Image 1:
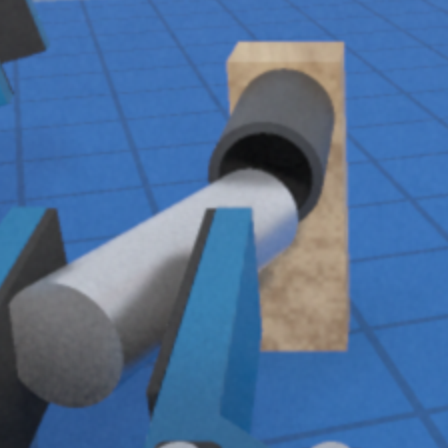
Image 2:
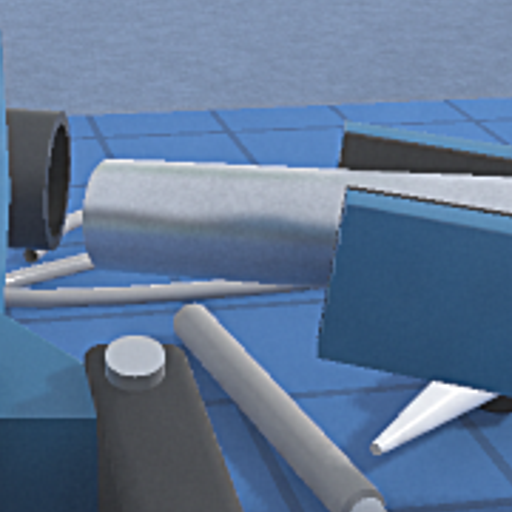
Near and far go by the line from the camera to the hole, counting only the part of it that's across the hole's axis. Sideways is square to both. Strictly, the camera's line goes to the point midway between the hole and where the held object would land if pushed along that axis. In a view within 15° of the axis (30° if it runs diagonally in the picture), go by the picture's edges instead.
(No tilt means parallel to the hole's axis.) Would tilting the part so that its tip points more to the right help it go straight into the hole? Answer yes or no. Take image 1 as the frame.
no
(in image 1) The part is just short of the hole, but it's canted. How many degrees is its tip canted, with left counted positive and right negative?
-16°
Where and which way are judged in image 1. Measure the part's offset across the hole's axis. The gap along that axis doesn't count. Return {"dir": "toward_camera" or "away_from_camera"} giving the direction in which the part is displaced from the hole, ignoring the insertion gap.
{"dir": "away_from_camera"}
